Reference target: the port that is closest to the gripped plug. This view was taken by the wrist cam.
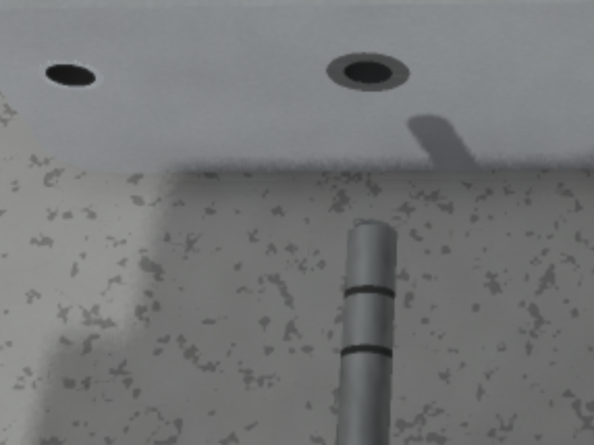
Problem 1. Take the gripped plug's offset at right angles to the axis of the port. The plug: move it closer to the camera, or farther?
Farther

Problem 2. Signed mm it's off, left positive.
-1.7 mm

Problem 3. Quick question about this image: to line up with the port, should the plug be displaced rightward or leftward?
It should be displaced leftward.
